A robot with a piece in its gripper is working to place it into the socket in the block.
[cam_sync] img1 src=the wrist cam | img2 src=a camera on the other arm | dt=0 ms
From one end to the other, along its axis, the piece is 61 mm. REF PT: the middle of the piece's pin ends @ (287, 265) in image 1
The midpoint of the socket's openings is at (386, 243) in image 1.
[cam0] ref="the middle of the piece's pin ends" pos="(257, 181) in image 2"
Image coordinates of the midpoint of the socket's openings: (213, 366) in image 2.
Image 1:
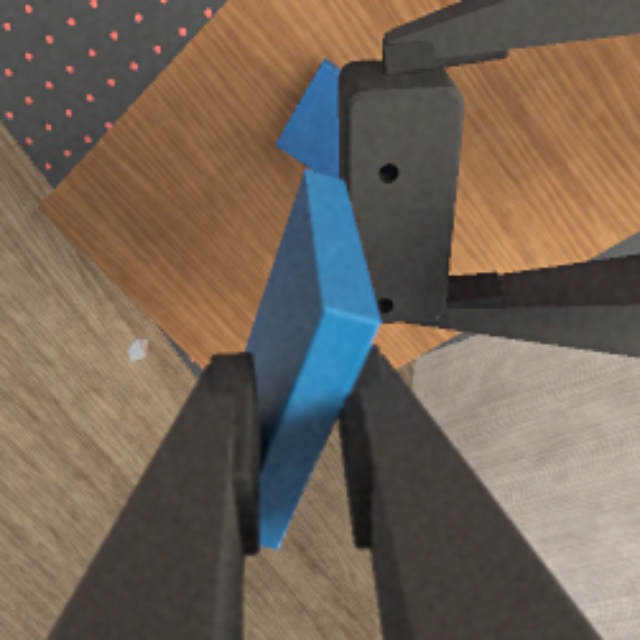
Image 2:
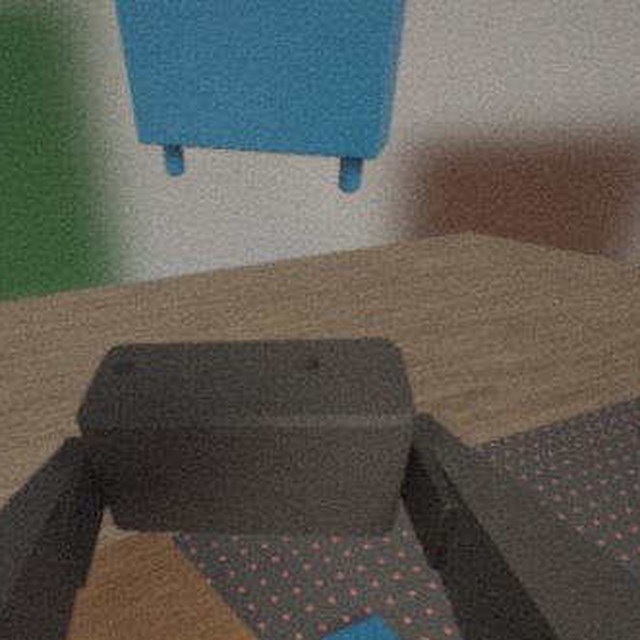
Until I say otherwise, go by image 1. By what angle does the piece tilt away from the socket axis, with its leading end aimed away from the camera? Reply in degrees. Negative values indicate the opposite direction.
1
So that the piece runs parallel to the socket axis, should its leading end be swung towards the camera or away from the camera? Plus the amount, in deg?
1° towards
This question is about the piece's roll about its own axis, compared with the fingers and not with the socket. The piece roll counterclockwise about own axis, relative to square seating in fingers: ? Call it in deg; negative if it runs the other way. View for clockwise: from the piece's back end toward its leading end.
-21
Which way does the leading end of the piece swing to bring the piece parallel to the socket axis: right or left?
Right
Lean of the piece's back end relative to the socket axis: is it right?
Yes
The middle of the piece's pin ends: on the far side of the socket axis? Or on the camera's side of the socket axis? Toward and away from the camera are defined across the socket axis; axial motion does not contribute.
Camera's side
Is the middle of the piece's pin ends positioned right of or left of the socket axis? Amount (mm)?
24.1 mm left
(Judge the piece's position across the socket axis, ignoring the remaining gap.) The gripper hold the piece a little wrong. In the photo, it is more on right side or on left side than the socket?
Left side
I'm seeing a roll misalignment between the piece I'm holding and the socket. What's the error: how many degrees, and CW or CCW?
21° CW
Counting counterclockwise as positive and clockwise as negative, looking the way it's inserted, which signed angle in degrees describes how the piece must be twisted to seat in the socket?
21°
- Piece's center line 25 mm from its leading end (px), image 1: (290, 322)
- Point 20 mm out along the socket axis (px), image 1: (395, 281)
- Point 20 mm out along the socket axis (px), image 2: (201, 268)
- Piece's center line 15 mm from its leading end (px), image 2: (254, 89)
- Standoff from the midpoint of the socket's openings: 26.1 mm
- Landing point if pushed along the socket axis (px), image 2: (262, 305)
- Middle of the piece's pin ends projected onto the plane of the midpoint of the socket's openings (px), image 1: (288, 217)
